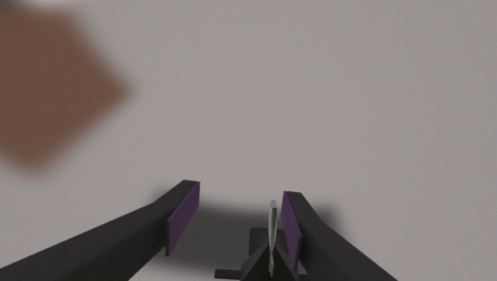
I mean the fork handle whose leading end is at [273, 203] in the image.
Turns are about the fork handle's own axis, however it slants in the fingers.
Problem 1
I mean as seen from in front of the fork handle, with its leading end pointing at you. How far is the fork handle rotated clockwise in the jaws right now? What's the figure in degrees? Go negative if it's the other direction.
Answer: -6.5
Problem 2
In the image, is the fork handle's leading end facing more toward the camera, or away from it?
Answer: Toward
